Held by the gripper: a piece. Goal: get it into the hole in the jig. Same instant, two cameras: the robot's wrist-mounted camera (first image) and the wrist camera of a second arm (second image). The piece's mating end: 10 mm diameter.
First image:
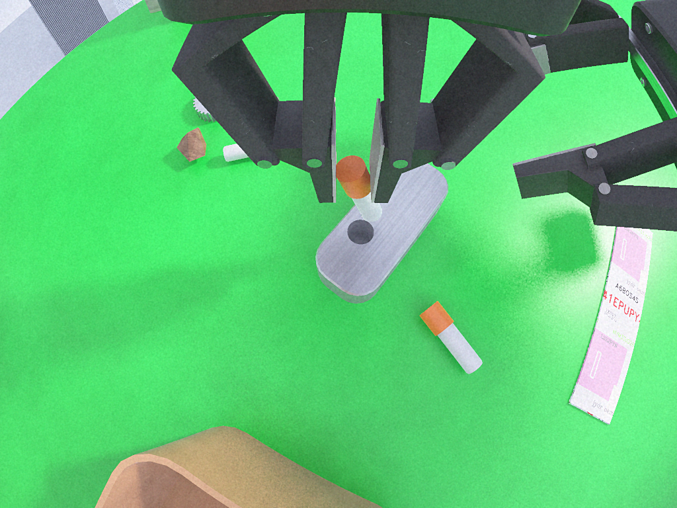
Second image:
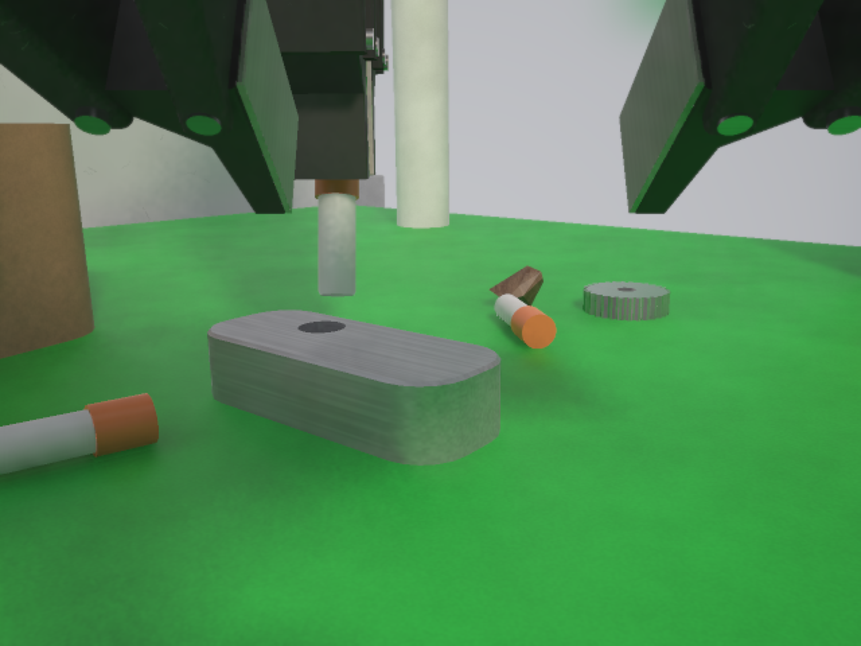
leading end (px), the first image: (372, 213)
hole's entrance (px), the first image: (360, 231)
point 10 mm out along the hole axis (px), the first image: (361, 223)
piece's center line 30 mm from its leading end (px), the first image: (356, 181)
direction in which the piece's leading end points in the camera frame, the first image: [0.29, 0.32, 0.90]
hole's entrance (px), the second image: (321, 326)
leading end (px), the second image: (337, 295)
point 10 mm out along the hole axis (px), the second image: (320, 291)
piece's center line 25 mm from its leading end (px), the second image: (337, 202)
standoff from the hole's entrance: 10.1 mm
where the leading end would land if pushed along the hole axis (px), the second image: (338, 331)
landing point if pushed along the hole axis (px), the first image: (370, 222)

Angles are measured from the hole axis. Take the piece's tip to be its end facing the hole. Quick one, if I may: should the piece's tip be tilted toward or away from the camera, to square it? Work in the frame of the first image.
Toward

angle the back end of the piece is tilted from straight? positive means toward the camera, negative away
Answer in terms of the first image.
+3.2°

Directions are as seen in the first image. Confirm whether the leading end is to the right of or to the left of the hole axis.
right

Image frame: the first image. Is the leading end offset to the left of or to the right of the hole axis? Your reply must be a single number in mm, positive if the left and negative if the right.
-4.0

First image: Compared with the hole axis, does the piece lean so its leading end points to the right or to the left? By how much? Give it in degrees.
right, 16.6°

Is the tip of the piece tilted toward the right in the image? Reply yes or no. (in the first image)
yes

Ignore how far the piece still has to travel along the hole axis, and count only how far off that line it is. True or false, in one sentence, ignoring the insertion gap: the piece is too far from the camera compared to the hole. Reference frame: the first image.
True, it is too far from the camera.

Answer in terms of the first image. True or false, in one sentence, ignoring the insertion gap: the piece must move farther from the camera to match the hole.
False, it must not move farther from the camera.

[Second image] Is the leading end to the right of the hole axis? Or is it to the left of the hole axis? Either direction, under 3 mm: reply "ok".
right
